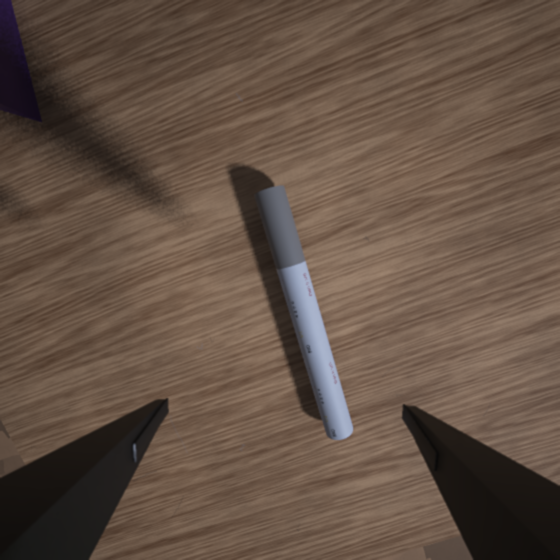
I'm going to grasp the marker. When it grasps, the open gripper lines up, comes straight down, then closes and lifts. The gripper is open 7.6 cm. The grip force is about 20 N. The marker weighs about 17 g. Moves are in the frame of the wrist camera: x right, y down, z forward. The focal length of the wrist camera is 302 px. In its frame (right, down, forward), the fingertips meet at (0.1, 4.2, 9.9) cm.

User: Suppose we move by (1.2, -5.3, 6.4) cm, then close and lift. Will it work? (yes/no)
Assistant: yes
